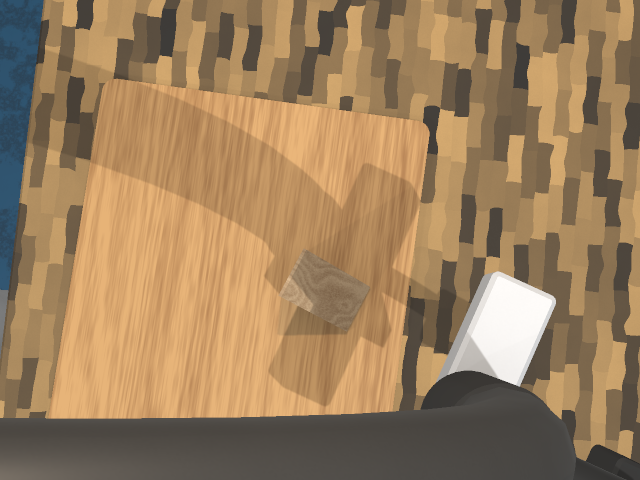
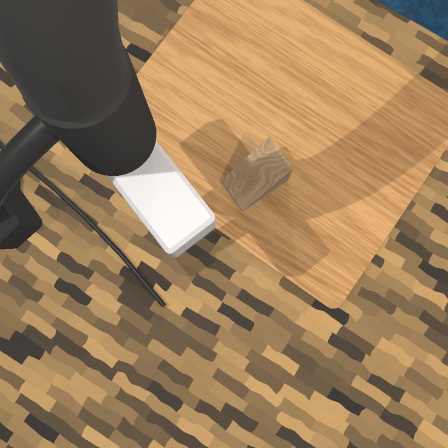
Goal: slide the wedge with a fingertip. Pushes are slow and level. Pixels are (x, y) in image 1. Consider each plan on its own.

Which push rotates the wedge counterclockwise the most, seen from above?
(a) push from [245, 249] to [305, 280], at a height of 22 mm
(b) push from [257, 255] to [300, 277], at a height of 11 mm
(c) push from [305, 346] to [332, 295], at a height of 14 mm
(c)
